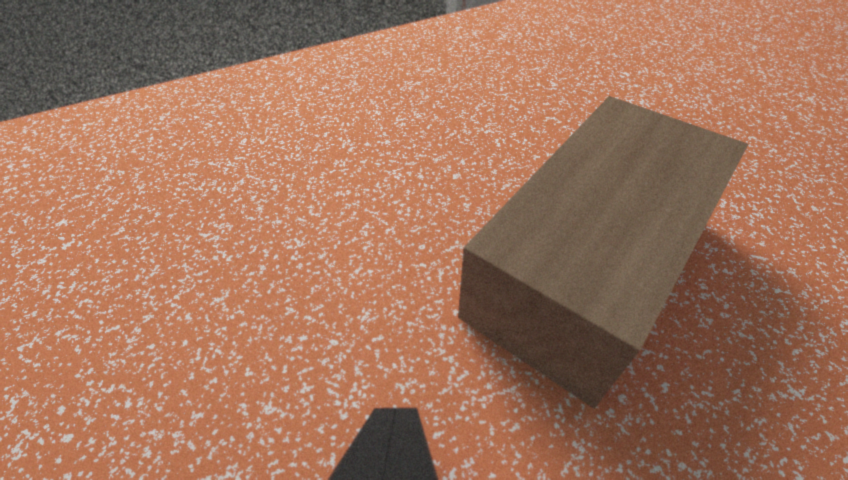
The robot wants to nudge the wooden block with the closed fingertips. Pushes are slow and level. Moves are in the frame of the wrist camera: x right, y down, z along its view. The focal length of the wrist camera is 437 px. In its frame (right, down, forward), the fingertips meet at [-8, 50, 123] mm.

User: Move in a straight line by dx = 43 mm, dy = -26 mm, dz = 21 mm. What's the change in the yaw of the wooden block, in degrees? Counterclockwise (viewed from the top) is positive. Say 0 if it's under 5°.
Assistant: 0

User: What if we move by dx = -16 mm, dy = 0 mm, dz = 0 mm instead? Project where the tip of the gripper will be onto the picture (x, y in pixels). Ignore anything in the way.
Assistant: [338, 417]
